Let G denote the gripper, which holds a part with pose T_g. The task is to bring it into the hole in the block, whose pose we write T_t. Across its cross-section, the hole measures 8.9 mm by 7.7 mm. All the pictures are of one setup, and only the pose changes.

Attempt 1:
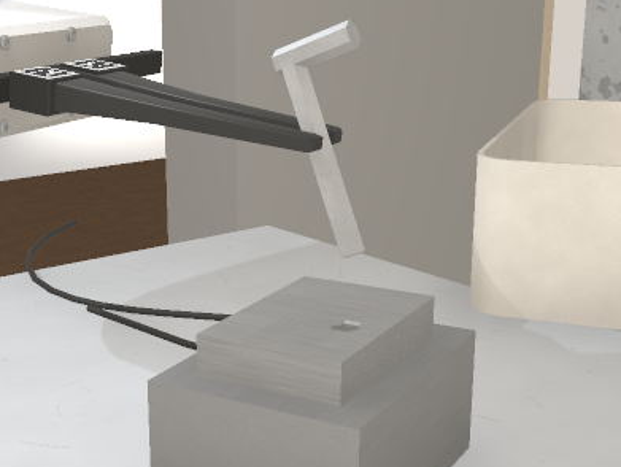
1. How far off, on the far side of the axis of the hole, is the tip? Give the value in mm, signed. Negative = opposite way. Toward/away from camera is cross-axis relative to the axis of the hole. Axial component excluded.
1

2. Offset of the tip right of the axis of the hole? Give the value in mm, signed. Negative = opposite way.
2

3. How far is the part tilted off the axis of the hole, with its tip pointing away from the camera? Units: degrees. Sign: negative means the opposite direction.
-11
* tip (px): (353,254)
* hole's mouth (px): (346,325)
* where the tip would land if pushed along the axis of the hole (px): (351,324)
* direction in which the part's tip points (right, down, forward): [0.31, 0.95, 0.06]
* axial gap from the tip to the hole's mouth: 22 mm

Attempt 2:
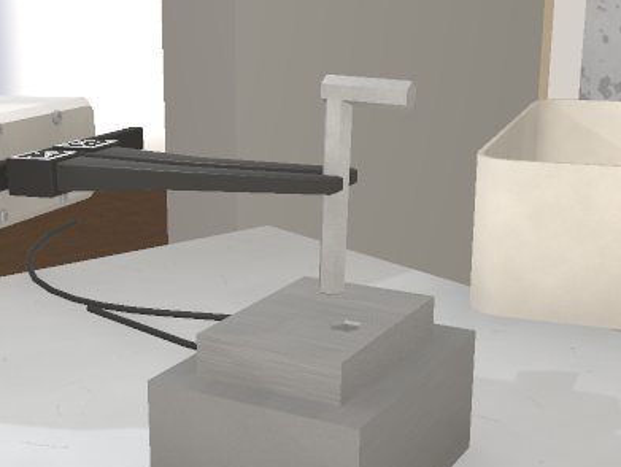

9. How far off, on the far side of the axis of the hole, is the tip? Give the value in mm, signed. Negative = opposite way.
2

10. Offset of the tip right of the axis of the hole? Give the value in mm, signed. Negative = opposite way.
-5

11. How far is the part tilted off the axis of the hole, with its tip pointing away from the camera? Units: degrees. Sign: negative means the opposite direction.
2
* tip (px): (331,291)
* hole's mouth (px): (346,325)
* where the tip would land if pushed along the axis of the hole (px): (330,322)
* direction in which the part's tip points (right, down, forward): [0.00, 0.95, 0.32]
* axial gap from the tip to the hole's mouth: 10 mm

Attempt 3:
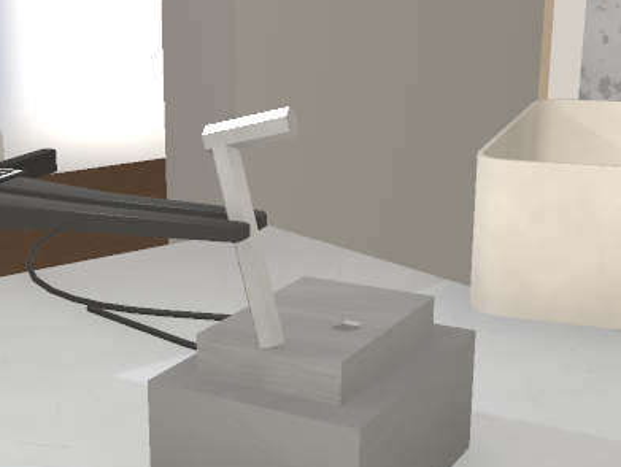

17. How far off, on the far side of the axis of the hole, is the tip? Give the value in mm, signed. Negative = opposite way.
-21

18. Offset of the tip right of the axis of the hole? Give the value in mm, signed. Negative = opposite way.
-21

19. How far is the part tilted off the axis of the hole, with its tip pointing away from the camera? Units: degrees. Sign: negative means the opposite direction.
-5
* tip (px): (271,345)
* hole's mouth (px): (346,325)
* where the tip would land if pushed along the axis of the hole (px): (271,348)
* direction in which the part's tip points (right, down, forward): [0.24, 0.96, 0.17]
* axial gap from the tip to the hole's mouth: 1 mm

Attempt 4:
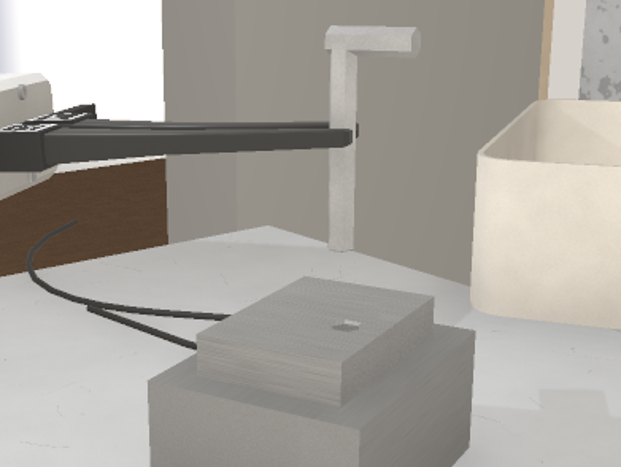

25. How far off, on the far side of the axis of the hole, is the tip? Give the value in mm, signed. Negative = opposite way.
1

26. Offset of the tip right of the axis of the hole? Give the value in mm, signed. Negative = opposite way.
-2

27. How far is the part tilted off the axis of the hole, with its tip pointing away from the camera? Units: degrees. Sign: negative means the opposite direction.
0
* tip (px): (340,249)
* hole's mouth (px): (346,325)
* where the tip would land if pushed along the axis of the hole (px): (339,324)
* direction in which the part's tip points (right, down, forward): [0.02, 0.96, 0.29]
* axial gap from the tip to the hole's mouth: 23 mm

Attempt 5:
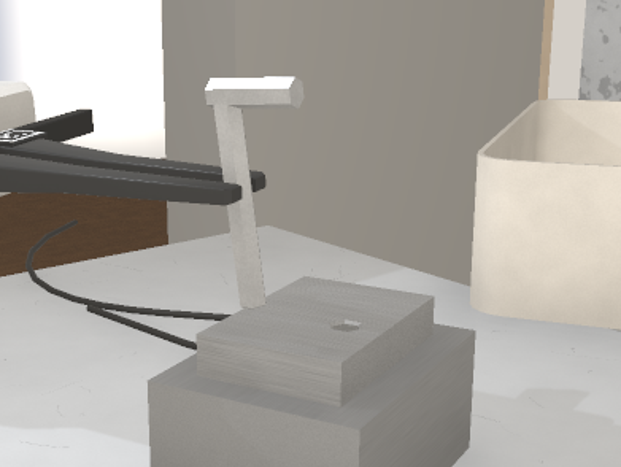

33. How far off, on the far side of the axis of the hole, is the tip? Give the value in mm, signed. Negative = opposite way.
-19

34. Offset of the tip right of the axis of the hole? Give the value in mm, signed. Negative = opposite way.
-27

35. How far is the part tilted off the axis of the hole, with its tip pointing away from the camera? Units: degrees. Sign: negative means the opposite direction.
4
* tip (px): (253,304)
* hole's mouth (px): (346,325)
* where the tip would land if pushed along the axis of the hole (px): (253,346)
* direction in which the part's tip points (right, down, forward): [0.14, 0.93, 0.35]
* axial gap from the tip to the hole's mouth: 13 mm

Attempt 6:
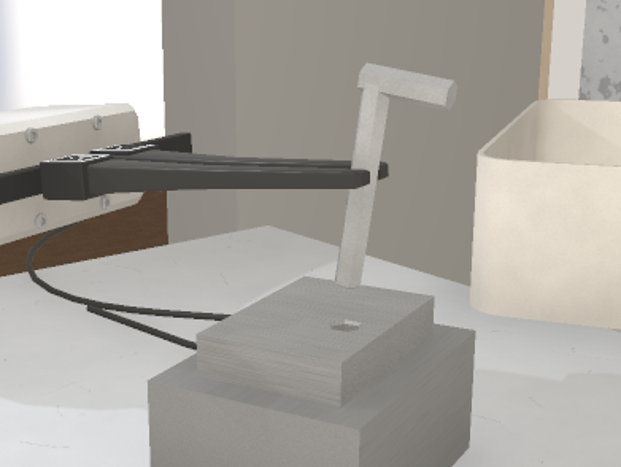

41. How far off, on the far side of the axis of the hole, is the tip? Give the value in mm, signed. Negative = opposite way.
-4

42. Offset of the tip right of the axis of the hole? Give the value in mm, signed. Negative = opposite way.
0

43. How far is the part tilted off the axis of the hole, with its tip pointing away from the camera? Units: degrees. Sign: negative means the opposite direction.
5
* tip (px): (347,284)
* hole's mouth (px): (346,325)
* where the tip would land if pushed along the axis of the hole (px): (346,330)
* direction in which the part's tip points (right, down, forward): [-0.09, 0.92, 0.39]
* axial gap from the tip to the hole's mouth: 14 mm
